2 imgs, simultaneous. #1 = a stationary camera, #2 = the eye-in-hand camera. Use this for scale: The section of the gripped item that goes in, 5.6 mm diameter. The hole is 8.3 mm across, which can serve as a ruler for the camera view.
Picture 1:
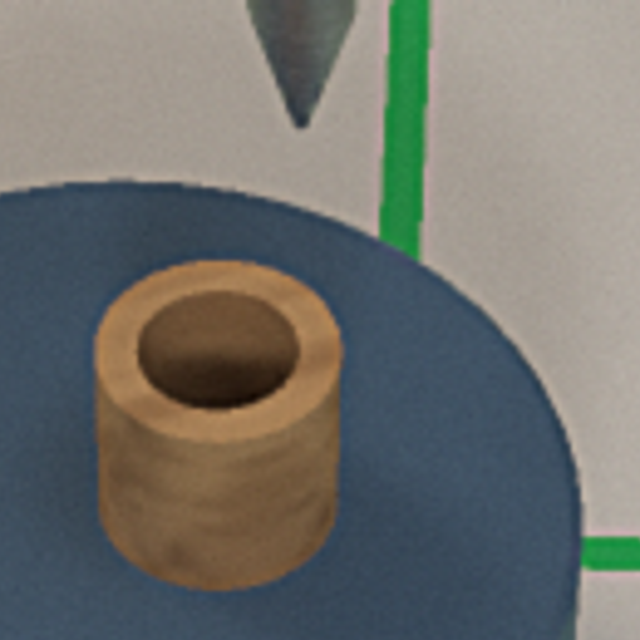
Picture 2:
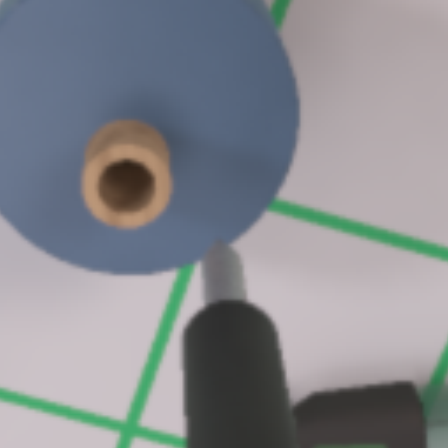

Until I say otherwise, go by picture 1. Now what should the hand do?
Move the gripped item 0.004 m to the left and 0.015 m toward the viewer. Then slide it straight in.
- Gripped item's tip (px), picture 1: (300, 123)
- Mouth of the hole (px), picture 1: (218, 350)
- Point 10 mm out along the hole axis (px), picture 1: (217, 208)
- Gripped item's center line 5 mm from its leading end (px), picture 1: (301, 53)
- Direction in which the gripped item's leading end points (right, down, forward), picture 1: [0.04, 0.55, 0.83]
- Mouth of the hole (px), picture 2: (126, 186)
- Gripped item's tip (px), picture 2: (218, 241)
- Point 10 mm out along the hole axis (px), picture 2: (126, 213)
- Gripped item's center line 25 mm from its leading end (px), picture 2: (227, 317)
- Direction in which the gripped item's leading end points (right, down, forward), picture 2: [0.07, -0.40, 0.91]
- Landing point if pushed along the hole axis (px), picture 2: (218, 237)
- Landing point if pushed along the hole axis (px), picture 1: (300, 144)
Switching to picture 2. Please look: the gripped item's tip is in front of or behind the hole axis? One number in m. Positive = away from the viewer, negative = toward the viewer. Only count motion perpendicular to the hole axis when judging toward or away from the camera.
0.009
